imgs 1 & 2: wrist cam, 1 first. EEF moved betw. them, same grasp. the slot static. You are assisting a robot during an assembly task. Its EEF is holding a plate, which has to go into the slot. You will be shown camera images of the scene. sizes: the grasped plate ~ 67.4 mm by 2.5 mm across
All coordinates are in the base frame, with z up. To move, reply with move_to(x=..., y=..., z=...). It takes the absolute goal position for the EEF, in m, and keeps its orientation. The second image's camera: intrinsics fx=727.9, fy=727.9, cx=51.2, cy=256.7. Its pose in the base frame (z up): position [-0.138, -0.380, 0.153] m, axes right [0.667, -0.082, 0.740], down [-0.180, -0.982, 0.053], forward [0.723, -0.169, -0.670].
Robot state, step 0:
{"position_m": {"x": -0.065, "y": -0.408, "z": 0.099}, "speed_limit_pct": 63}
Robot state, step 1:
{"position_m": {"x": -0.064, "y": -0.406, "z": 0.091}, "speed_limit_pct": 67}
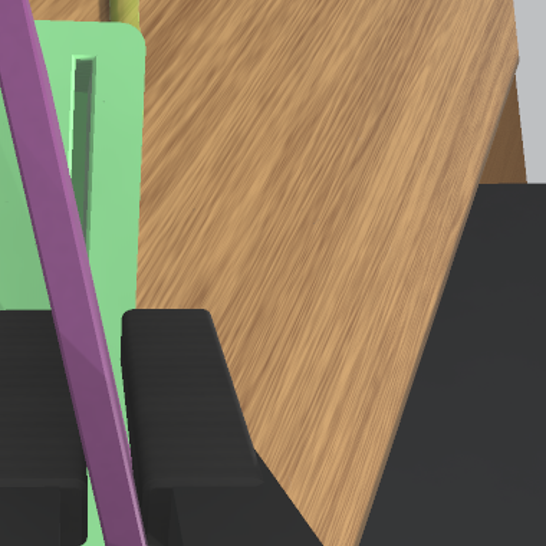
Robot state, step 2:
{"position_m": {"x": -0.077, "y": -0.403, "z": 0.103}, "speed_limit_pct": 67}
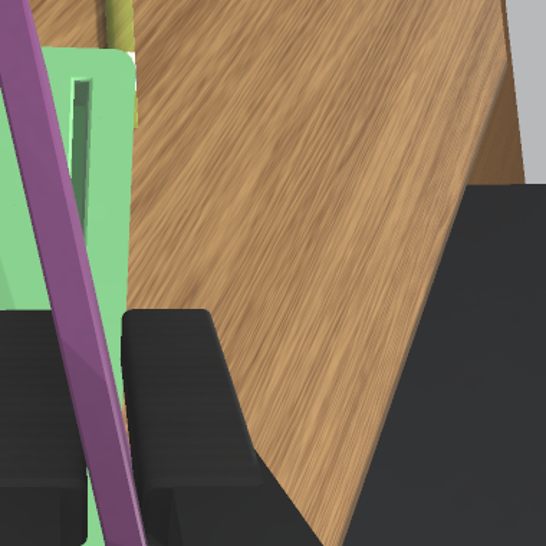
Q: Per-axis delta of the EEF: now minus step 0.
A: {"x": -0.012, "y": 0.005, "z": 0.004}

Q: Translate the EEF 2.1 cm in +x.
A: move_to(x=-0.056, y=-0.403, z=0.103)
